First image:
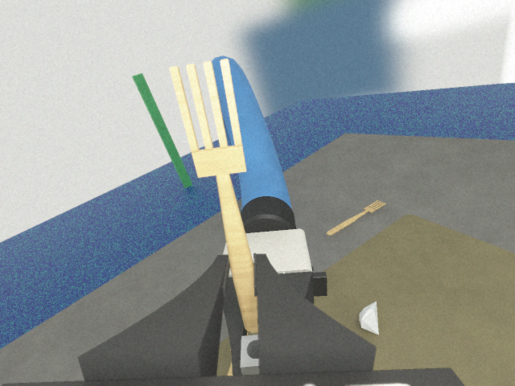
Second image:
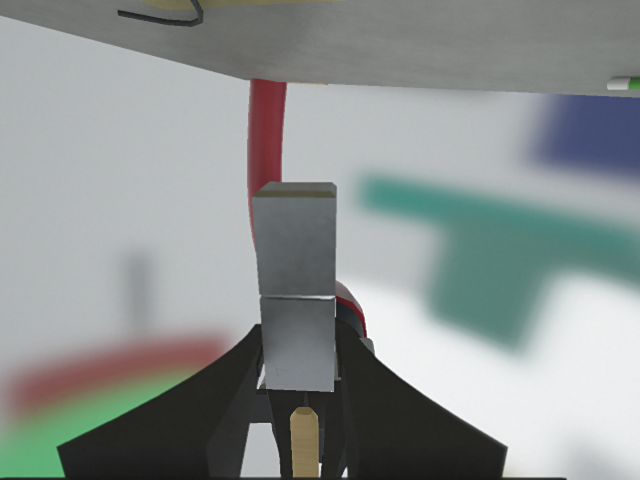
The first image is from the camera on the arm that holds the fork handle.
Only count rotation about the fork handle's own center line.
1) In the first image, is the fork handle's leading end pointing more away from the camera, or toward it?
away
